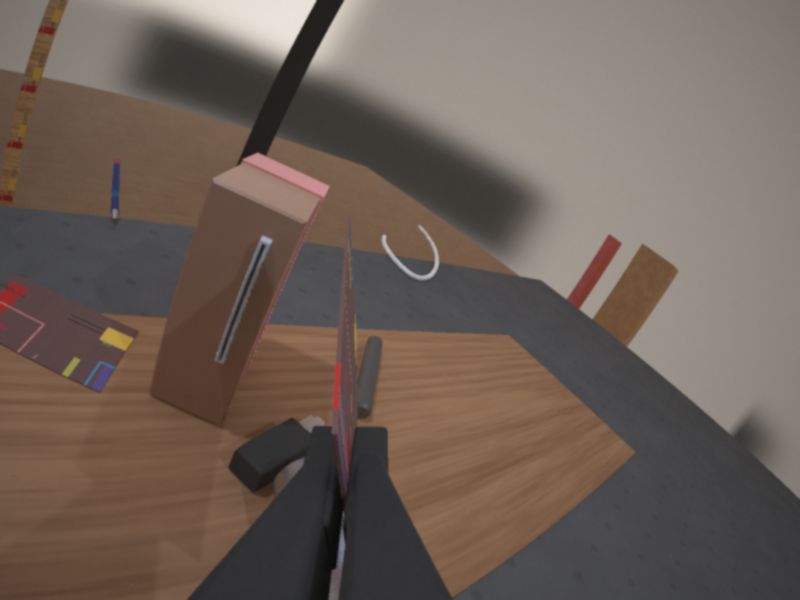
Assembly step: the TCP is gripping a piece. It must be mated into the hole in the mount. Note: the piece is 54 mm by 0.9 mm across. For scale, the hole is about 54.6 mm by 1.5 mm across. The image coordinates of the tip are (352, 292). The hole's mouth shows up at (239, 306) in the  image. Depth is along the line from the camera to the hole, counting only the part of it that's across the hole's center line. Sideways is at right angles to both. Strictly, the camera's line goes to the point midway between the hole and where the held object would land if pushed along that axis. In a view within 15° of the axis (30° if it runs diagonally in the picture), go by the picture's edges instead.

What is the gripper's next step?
Tilt the piece's back end 4.1 deg to the left and 5.9 deg nearer to the camera, pivoting on its tip. Turn it 28.0 deg clockwise, as seen from its back end. Shift the piece 36.0 mm to the left and 28.2 mm further from the camera. Then push it straight in.
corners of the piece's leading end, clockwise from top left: (347, 221), (350, 221), (357, 353), (355, 353)
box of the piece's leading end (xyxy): [347, 221, 357, 353]
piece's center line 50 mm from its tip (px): (349, 397)
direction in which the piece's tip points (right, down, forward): [-0.07, -0.52, 0.85]
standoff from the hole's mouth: 12.8 mm
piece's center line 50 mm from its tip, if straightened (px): (343, 377)
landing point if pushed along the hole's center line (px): (354, 278)
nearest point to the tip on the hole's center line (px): (229, 321)
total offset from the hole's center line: 45.7 mm
